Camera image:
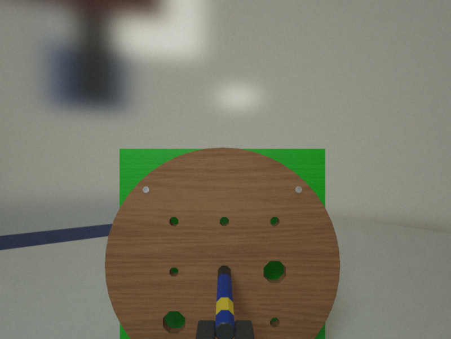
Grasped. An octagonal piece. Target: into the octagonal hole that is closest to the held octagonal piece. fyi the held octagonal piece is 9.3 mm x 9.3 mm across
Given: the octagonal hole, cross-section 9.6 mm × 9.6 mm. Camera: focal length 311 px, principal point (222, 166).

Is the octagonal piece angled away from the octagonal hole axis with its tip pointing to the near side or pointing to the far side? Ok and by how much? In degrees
0°

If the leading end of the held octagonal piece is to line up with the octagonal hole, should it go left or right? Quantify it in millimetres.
0.0 mm

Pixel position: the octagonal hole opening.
(224, 272)

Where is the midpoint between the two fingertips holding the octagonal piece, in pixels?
(224, 328)

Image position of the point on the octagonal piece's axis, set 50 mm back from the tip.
(224, 302)

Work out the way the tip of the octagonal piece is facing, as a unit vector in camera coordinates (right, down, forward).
[0.00, 0.00, 1.00]

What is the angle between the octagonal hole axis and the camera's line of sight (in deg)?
19°

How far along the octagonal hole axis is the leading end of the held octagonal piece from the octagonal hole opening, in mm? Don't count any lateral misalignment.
0.2 mm

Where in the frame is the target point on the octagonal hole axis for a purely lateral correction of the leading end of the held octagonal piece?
(224, 272)

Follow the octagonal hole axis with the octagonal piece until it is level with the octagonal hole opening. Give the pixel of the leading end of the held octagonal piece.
(224, 272)
